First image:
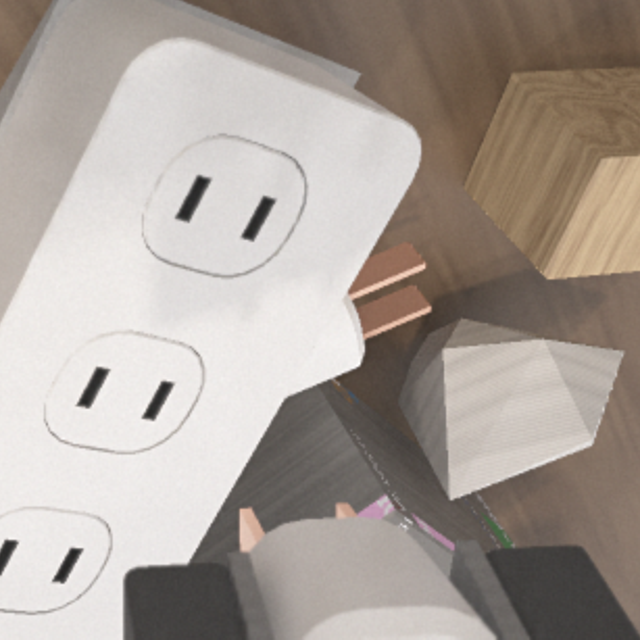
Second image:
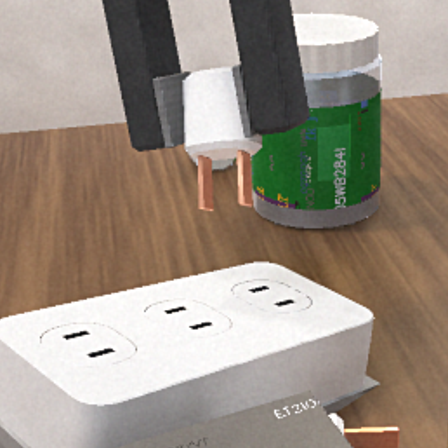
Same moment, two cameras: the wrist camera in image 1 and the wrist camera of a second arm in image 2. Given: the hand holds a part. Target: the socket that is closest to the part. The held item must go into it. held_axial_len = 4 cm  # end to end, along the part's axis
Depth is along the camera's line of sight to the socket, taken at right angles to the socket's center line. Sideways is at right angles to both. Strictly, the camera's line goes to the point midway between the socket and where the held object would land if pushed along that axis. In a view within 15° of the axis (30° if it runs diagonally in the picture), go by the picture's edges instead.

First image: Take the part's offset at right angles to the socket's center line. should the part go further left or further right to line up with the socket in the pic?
further left

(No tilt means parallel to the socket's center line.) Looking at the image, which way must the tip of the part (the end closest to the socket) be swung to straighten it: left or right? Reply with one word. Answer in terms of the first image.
left

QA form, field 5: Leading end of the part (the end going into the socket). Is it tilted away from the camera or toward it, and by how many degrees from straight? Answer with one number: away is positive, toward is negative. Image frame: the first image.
27°

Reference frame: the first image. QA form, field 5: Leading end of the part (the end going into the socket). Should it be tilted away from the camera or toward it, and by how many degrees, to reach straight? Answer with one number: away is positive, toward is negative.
-27°

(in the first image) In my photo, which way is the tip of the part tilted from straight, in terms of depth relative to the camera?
Away from the camera

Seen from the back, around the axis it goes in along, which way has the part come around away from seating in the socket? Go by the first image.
Counterclockwise

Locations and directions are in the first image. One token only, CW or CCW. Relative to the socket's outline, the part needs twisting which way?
CW
